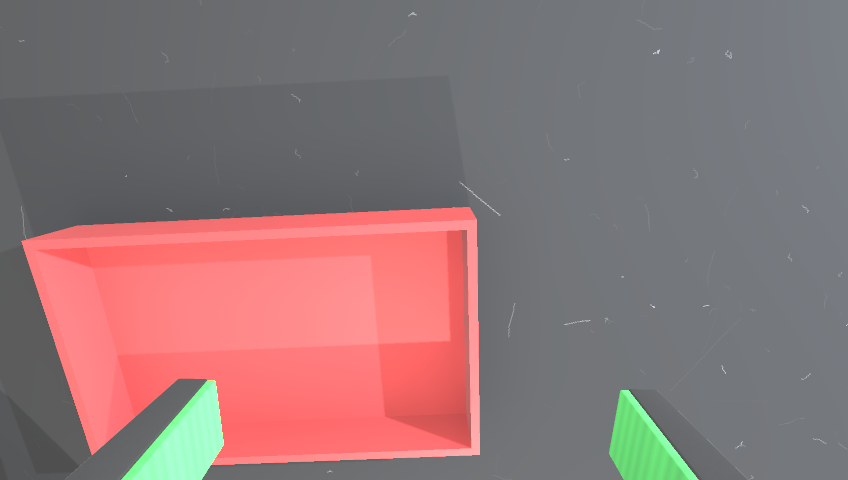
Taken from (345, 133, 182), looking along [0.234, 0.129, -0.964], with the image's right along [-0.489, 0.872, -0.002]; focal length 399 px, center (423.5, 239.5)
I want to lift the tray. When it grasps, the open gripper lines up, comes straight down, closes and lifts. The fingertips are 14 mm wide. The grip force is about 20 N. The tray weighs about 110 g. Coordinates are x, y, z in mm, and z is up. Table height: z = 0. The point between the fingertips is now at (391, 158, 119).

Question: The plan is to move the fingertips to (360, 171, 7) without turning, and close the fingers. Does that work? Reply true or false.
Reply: false
